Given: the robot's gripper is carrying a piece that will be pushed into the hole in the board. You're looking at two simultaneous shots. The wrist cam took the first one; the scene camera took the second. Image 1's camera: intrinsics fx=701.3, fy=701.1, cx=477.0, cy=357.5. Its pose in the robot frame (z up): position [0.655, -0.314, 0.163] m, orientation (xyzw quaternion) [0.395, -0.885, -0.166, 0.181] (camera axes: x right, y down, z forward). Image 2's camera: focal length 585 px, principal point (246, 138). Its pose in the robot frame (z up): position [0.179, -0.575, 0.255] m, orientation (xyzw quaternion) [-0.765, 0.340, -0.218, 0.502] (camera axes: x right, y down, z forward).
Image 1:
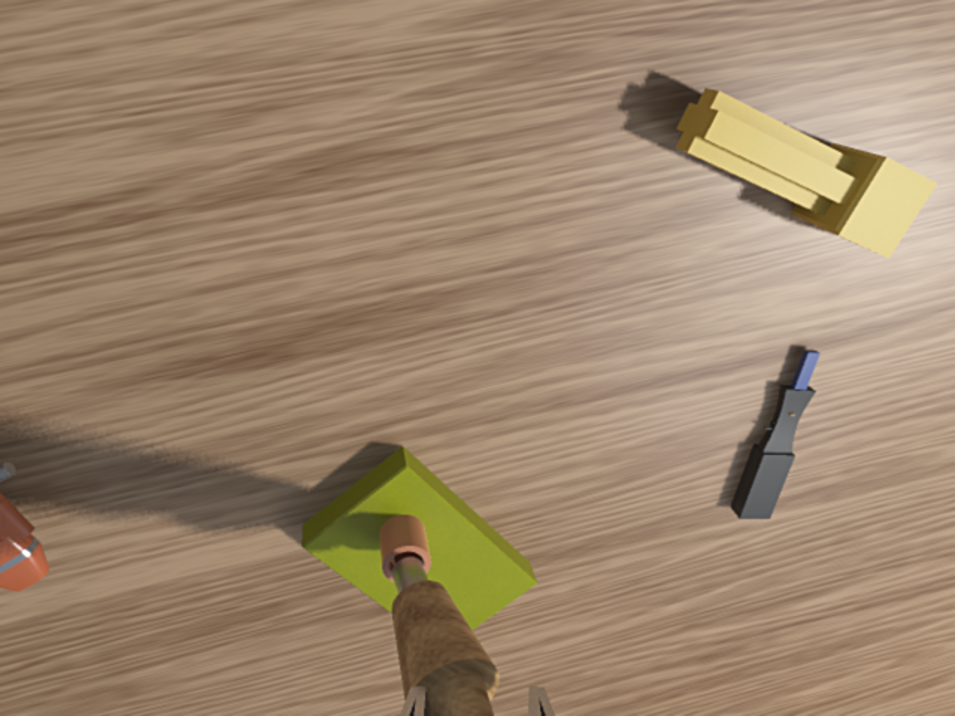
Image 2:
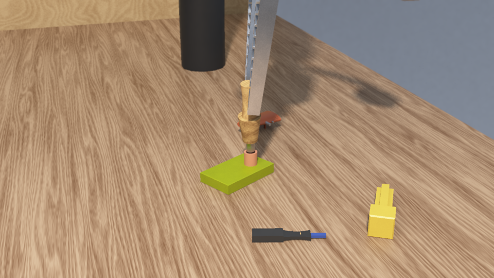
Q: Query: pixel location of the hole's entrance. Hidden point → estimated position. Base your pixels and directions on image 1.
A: (406, 565)
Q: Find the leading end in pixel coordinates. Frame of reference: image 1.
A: (406, 568)
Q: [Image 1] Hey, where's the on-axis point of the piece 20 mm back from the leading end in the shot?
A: (429, 629)
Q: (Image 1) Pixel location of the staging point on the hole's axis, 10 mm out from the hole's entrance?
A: (410, 593)
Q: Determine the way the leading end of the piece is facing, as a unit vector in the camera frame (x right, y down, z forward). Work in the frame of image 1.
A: [-0.35, -0.46, 0.82]
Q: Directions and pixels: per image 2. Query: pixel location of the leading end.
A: (250, 150)
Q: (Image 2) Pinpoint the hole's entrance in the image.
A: (250, 151)
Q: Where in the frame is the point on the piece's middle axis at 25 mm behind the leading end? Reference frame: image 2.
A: (249, 127)
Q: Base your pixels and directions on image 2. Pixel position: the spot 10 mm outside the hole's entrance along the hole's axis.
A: (250, 141)
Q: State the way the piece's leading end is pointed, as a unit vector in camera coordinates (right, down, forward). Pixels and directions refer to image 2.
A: [0.03, 0.84, 0.55]
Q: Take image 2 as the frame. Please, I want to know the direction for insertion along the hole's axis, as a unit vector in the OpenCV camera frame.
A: [0.01, 0.92, 0.40]
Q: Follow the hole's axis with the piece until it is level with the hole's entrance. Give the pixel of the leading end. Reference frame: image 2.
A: (250, 151)
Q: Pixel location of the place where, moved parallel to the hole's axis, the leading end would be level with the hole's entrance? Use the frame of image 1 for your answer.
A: (406, 565)
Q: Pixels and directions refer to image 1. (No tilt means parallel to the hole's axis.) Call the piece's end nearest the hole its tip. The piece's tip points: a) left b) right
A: a
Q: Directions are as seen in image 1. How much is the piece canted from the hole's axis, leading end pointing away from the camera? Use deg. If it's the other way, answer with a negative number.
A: -3.3
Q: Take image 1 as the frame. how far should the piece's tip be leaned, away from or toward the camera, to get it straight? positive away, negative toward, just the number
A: +3.3°
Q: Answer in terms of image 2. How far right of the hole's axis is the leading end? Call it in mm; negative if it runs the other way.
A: 0.0
